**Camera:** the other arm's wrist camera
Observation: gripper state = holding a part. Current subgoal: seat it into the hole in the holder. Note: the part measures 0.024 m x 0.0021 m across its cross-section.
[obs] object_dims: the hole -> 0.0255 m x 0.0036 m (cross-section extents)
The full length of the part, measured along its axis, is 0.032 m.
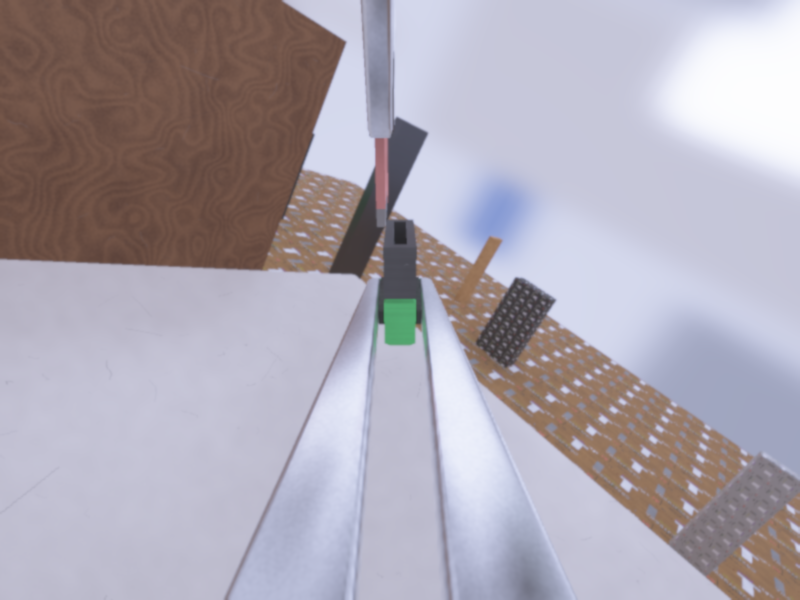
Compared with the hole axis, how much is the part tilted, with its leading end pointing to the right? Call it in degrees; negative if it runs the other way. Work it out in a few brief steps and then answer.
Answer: Leading end at (382, 208)
10 mm back along its center line: (382, 170)
If it were straight, that would be at (382, 169)
The difference has a component of 0.0 px to the left
At about 3.95 px/mm, that's 0.0 / 3.95 = 0.0 mm
Its tail end leans asin(0.0 / 10) = 0° that way
=> 0
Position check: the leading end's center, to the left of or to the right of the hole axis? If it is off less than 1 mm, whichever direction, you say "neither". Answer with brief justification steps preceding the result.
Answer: Leading end at (382, 208), hole at (400, 231)
Gap along the axis ≈ 7.2 mm
Pushed straight in, it lands at (383, 235)
Its miss has a component of 16.6 px to the left
Scale that way ≈ 3.64 px/mm
Offset = 16.6 / 3.64 = 4.6 mm
=> left
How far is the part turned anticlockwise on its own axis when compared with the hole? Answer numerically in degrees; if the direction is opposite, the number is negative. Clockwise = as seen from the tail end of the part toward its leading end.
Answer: 0
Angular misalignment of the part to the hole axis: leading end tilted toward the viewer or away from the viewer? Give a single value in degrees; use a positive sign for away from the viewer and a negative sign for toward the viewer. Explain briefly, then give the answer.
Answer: If it were straight, the part would be seen about 78° from end-on
It's seen about 68° from end-on
Its tail end leans 78 - 68 = 10° toward the viewer, so its leading end points away from the viewer
=> 10
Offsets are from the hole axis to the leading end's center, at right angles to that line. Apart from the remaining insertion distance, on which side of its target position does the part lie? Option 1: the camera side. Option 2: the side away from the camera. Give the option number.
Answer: 1
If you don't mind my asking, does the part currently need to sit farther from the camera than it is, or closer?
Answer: farther
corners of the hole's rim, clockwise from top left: (394, 221), (405, 221), (407, 244), (392, 244)
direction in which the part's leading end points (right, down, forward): [0.00, 0.83, 0.55]
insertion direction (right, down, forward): [0.00, 0.92, 0.40]
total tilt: 10 degrees
